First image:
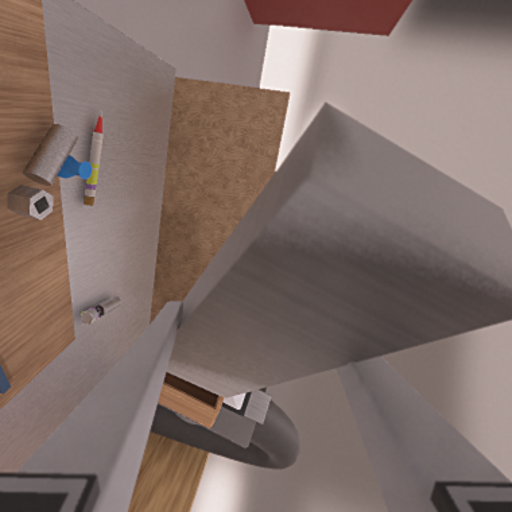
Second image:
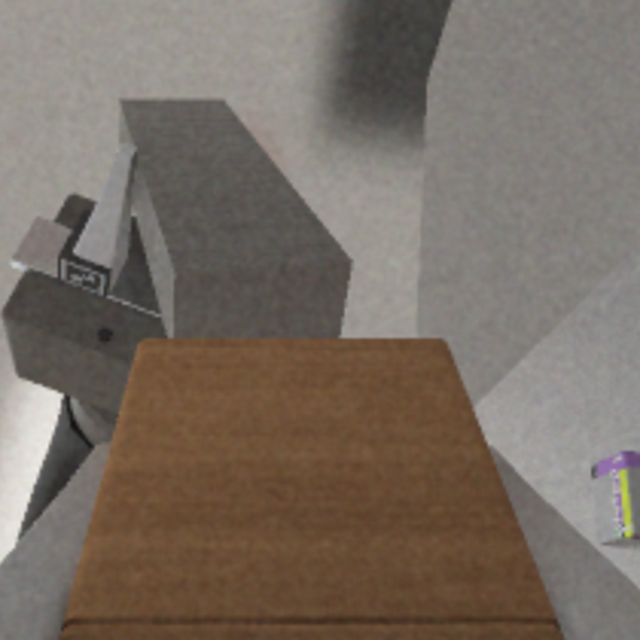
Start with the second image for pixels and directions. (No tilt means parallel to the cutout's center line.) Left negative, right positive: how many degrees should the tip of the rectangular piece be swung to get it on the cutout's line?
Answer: -16°
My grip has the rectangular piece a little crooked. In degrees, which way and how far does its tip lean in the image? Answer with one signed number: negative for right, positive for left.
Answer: -16°
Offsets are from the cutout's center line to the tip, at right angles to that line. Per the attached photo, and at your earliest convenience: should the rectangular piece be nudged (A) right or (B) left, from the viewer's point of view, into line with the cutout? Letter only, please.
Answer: A
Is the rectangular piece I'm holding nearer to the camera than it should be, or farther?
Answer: It's farther than it should be.
